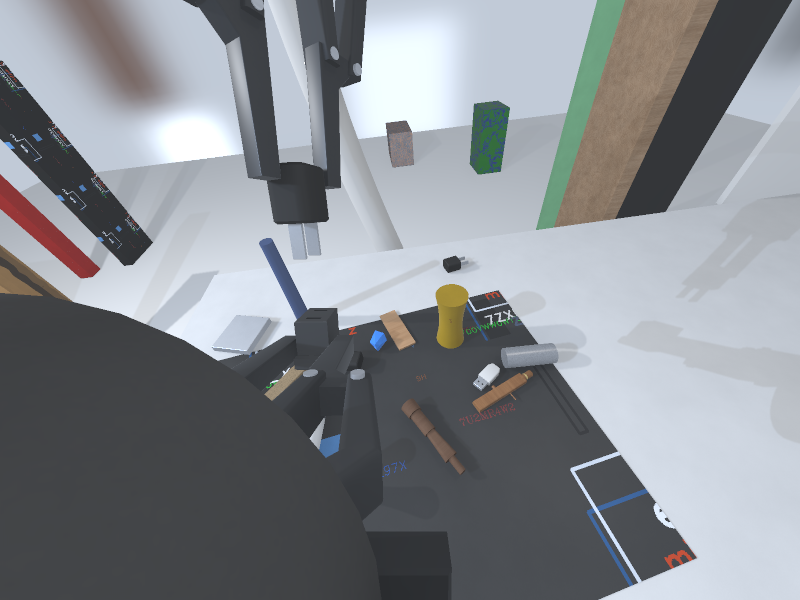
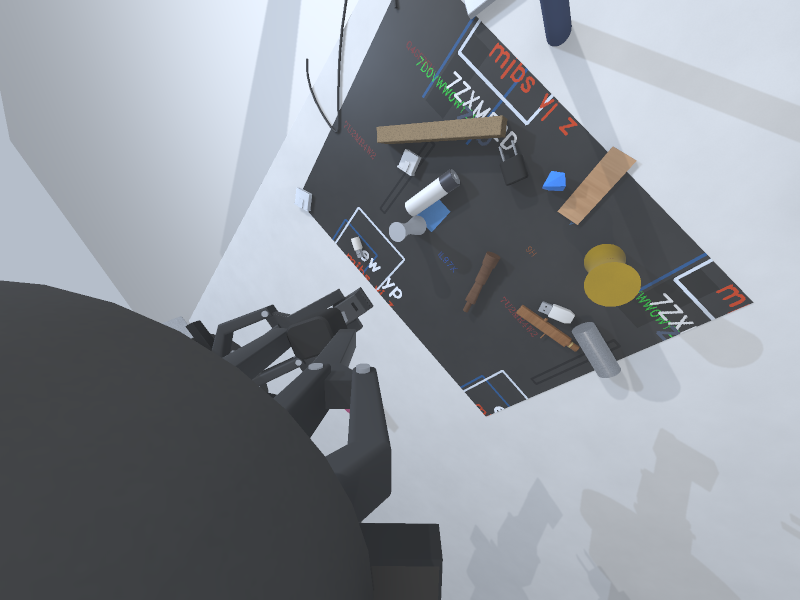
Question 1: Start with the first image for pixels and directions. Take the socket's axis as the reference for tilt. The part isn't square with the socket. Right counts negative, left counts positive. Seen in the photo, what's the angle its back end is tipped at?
3°
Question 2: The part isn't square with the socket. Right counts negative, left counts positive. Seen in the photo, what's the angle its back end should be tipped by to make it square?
-3°
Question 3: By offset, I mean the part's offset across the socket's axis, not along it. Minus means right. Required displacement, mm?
-1.8 mm
